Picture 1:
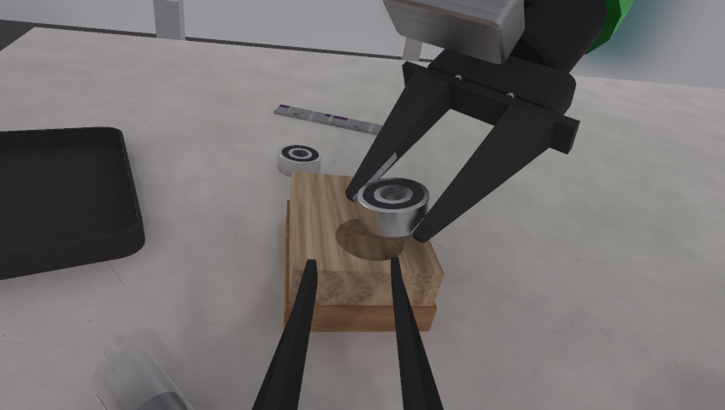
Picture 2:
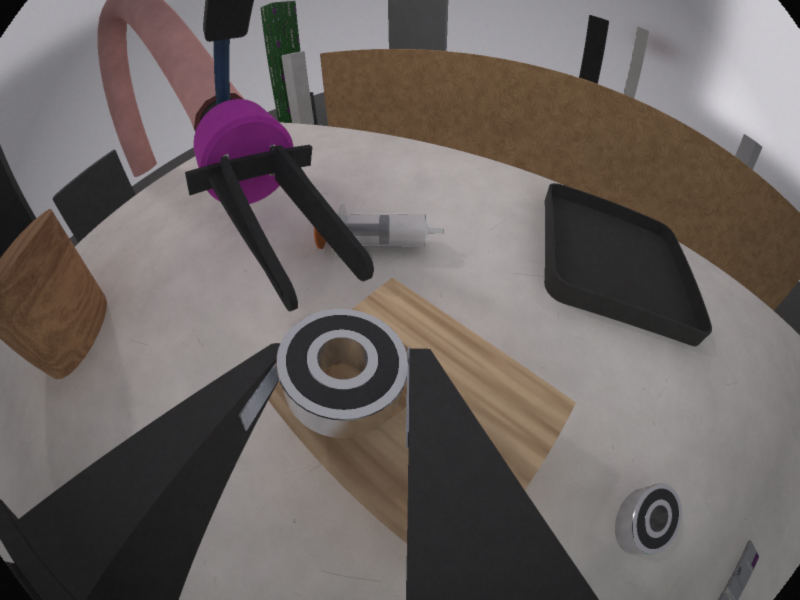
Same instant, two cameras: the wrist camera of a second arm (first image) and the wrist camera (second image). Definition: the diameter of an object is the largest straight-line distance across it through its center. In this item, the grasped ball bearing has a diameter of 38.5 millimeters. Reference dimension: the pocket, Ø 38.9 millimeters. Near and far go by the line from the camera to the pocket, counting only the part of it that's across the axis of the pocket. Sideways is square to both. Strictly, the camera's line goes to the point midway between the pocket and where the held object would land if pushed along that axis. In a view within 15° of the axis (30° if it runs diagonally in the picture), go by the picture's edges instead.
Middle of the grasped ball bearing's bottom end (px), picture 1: [393, 217]
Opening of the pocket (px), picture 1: [370, 238]
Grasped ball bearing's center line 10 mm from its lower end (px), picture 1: [393, 201]
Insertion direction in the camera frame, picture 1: [-0.16, 0.84, 0.53]
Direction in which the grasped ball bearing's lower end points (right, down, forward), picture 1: [0.05, 0.86, 0.51]
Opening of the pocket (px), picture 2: [366, 374]
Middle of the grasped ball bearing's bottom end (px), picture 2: [342, 382]
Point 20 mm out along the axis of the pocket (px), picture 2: [360, 348]
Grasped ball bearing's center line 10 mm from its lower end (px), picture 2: [342, 366]
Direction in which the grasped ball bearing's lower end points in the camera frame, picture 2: [-0.17, 0.71, 0.68]
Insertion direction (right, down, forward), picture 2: [0.01, 0.64, 0.76]
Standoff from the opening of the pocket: 14 mm
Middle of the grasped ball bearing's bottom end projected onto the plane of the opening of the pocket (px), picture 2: [348, 397]
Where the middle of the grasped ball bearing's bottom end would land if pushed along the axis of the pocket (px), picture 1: [388, 237]

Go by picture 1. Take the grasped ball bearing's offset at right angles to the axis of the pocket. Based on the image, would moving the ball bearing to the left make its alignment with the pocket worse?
No

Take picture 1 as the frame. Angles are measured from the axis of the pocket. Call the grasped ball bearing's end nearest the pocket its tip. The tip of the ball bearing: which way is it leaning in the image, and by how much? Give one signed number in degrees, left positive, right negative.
-11.9°

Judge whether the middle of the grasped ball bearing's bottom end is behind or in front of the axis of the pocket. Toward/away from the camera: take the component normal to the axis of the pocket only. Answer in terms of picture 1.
Behind

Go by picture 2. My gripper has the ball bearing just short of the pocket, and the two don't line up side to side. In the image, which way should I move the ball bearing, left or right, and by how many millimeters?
Right, 9 mm
